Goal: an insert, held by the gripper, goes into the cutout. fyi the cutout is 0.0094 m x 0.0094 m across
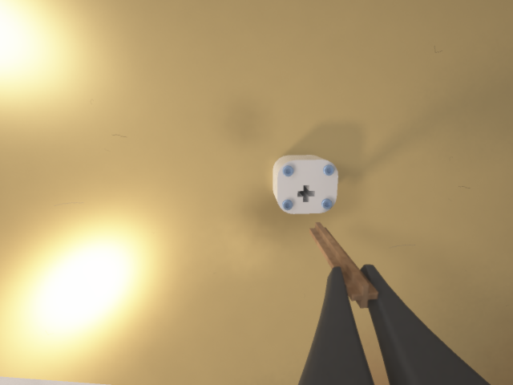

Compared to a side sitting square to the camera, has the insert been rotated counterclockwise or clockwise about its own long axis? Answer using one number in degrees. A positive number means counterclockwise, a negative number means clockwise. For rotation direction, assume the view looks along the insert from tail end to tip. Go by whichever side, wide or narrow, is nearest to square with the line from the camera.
-32.6

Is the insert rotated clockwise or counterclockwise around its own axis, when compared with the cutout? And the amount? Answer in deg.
2.4° counterclockwise

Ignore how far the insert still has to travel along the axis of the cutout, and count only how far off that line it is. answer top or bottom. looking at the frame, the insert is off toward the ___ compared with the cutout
bottom

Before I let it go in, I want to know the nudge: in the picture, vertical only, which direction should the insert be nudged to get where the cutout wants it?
Up

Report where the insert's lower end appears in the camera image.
[317, 229]

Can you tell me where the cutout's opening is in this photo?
[306, 193]

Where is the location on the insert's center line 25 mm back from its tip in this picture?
[332, 251]

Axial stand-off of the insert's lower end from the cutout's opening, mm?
6 mm

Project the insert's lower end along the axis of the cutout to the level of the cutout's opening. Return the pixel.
[314, 225]
